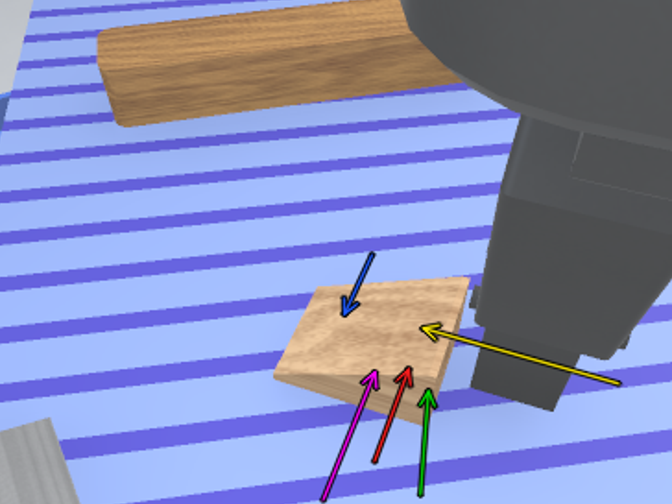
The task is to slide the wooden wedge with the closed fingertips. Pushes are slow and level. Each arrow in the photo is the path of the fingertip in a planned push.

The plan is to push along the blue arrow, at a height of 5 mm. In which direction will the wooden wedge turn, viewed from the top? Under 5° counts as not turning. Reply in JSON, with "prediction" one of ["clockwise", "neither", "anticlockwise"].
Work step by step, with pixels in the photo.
The push goes from (372, 254) to (344, 314).
In the photo, it goes mostly down.
The center of mass is at (389, 343). Projected to the push's height, it's at (388, 350).
The push's line passes left of the center of mass.
Pushing down, left of the center of mass, turns it counterclockwise.
Answer: {"prediction": "anticlockwise"}
